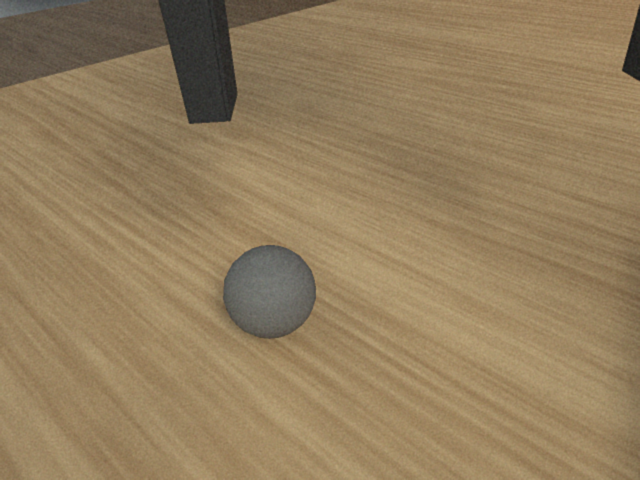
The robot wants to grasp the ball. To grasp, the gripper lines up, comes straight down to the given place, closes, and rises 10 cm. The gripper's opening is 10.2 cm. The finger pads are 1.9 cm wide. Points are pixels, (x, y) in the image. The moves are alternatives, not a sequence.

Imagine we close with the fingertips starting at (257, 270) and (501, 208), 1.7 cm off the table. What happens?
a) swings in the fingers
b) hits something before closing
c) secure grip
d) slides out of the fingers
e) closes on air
b

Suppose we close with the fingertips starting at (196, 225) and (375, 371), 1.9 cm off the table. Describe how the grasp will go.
It's held firmly, and lifts cleanly.

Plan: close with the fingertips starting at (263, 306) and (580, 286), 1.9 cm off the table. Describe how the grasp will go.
A finger hits the ball on the way in.

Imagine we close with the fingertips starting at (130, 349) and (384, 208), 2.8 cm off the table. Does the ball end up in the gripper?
No.

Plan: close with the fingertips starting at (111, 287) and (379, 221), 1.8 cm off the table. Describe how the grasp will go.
A finger catches its edge, and pushes it aside.

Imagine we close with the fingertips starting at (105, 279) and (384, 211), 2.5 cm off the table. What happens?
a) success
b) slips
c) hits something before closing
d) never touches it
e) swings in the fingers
b
